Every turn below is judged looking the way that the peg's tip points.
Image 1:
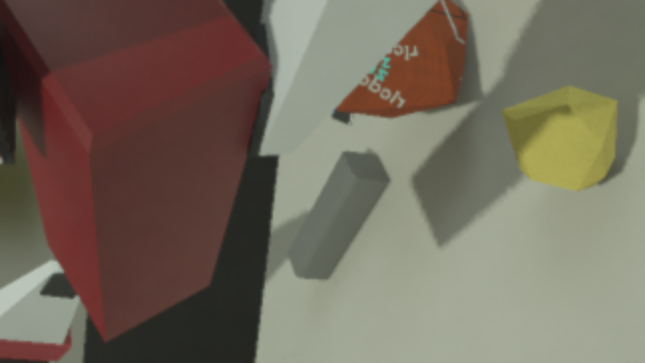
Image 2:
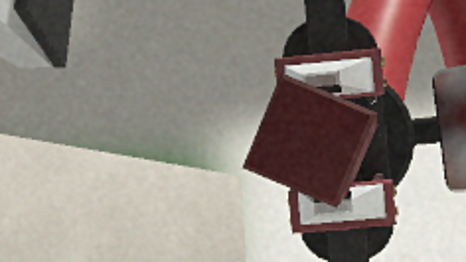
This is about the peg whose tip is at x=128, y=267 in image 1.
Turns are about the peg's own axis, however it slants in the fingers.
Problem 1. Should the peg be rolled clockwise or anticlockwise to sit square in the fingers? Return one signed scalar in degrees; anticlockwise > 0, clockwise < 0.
-28
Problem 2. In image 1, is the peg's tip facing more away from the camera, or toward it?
away
